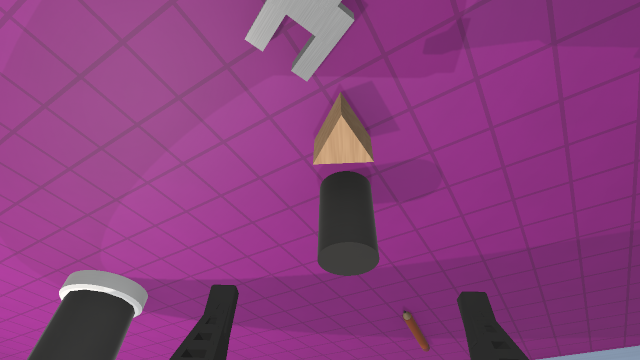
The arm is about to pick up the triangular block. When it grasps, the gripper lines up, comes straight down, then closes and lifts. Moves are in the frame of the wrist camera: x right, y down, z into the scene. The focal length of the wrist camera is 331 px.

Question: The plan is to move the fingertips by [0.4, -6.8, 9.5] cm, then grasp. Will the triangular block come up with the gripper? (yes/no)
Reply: yes

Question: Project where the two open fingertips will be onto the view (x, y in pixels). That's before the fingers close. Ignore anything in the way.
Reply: [278, 142] and [405, 145]

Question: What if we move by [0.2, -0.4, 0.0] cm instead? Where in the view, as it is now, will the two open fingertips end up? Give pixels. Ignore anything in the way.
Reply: [242, 278] and [462, 284]

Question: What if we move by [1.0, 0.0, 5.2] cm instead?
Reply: [280, 257] and [437, 261]

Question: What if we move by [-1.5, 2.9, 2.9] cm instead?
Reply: [221, 330] and [400, 335]

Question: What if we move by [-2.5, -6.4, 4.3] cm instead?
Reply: [210, 137] and [375, 140]

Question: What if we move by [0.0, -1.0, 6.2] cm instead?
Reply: [264, 236] and [413, 240]

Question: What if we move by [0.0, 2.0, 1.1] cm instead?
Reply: [244, 327] and [447, 333]
